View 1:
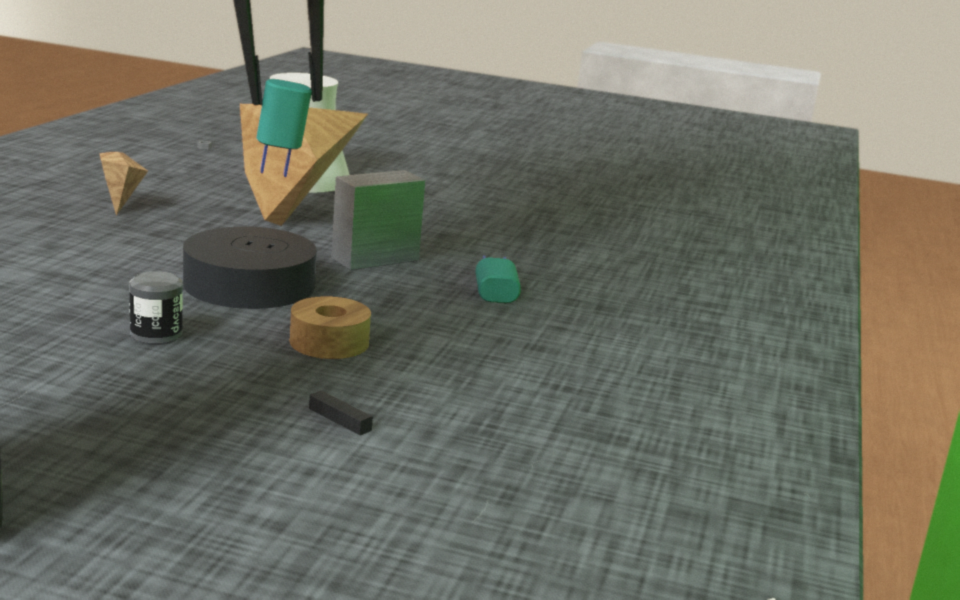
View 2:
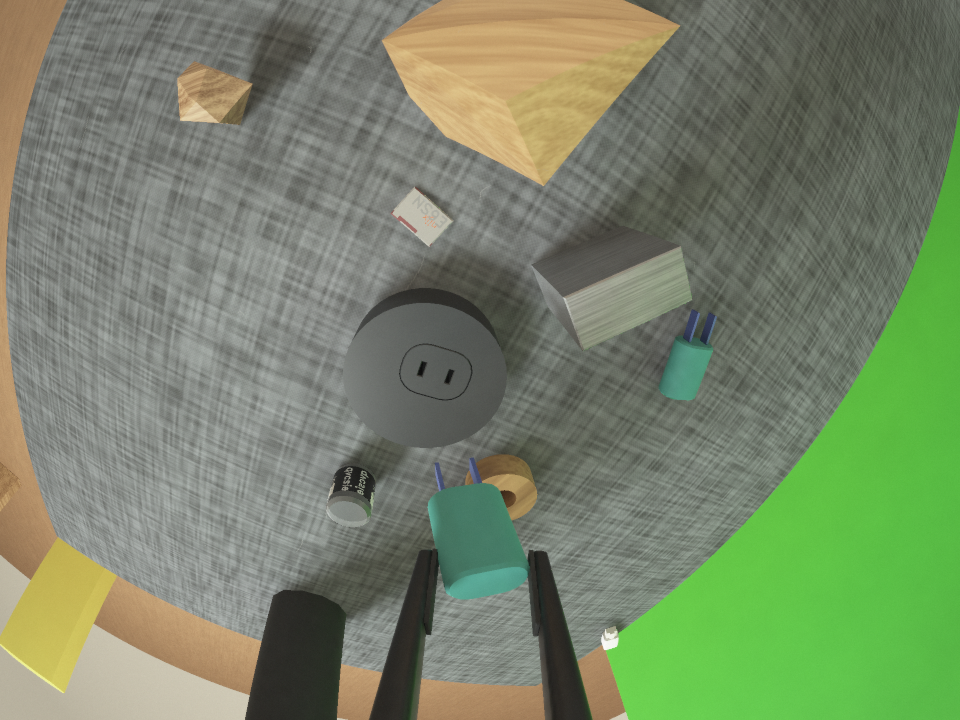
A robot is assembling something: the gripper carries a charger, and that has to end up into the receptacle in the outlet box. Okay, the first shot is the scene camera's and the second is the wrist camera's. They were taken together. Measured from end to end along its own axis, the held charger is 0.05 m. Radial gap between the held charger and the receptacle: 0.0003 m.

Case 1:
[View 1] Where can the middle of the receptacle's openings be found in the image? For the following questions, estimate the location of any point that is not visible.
(259, 244)
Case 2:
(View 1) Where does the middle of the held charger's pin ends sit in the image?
(273, 173)
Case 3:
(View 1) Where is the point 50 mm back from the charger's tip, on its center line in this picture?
(289, 85)
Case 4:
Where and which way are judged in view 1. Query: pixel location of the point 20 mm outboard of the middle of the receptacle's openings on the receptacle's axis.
(260, 211)
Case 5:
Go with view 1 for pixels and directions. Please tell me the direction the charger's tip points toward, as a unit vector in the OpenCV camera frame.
[-0.23, 0.90, 0.36]
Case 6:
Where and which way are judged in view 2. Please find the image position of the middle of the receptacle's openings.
(435, 373)
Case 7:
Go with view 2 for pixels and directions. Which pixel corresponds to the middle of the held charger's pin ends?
(454, 465)
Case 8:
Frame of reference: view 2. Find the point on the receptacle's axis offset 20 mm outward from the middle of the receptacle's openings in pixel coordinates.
(436, 396)
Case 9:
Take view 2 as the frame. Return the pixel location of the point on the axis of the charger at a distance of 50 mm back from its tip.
(488, 582)
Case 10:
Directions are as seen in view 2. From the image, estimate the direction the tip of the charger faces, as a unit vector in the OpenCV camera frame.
[-0.24, -0.46, 0.85]
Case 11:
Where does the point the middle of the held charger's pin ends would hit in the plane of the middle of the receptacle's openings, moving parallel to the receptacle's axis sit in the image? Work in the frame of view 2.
(449, 400)
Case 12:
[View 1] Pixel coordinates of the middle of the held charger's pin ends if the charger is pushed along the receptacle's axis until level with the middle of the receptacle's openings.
(270, 253)
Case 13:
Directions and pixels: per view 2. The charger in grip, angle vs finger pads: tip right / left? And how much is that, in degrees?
left, 14°
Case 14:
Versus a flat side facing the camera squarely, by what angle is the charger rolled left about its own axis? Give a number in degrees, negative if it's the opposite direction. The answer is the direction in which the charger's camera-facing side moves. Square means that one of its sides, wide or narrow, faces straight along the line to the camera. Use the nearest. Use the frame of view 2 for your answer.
-10
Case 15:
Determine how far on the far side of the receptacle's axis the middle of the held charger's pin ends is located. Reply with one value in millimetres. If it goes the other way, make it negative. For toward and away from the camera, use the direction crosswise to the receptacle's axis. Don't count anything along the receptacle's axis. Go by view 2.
14.2
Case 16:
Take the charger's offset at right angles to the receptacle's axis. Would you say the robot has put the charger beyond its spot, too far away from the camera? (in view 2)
Yes
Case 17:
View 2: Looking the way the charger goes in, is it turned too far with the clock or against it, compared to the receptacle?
Against it
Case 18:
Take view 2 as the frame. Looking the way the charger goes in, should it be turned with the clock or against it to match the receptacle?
With it
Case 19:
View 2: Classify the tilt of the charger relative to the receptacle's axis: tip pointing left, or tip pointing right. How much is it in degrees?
left, 8°
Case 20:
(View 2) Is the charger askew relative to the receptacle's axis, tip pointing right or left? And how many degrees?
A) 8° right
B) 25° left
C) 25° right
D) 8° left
D
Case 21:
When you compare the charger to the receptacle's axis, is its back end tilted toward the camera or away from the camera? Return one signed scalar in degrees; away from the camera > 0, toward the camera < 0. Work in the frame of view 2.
3
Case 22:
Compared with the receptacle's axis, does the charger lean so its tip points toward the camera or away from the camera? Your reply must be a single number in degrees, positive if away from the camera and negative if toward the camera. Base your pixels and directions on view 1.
2
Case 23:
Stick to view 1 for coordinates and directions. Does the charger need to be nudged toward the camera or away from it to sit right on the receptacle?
Away from it
